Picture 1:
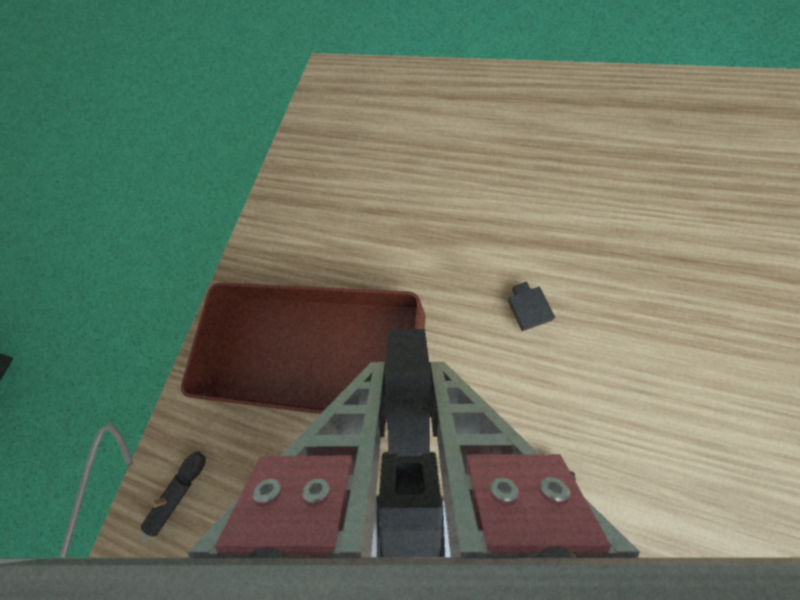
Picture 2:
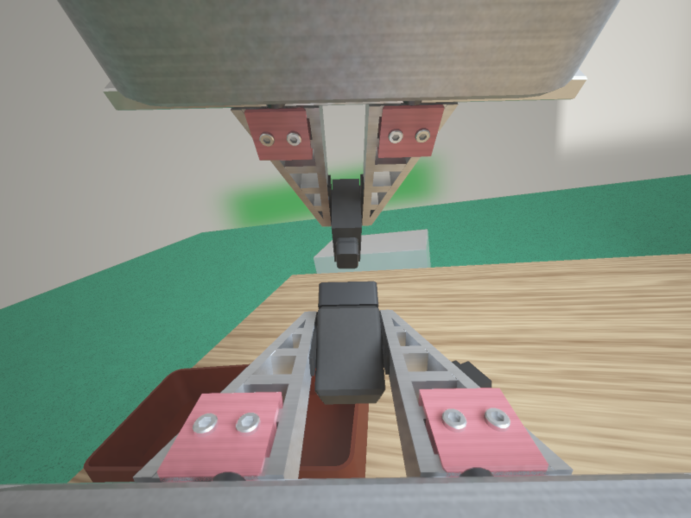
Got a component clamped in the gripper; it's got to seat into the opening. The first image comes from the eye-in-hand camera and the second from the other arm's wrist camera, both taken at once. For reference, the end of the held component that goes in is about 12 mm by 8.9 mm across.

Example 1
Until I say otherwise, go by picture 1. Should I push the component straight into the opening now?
Yes. It's lined up and straight, so guide it straight in.

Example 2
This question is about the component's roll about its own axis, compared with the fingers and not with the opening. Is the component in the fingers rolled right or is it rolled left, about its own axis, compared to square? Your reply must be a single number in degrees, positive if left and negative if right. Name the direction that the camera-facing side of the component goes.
0

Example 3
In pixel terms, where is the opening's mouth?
x=409, y=477

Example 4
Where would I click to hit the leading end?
x=408, y=442

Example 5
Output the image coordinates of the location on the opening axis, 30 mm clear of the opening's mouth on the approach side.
x=408, y=402

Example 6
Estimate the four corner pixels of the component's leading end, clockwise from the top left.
x=396, y=429, x=421, y=429, x=422, y=455, x=395, y=456

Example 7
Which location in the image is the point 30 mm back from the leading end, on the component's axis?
x=407, y=360

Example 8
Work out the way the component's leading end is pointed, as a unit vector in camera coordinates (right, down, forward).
[0.02, 0.94, 0.35]

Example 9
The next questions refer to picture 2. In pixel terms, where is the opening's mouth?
x=348, y=295

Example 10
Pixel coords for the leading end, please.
x=347, y=261

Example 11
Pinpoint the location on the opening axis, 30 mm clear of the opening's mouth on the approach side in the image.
x=346, y=231

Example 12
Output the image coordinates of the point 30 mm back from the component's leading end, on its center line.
x=346, y=205

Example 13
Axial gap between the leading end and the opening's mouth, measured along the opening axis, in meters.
0.0149 m

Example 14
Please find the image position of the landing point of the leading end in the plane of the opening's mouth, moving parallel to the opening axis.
x=348, y=295

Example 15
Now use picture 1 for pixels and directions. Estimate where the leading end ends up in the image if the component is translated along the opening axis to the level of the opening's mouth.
x=409, y=476

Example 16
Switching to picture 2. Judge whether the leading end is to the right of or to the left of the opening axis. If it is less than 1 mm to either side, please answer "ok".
ok

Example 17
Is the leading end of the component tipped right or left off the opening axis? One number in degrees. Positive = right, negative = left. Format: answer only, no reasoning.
0
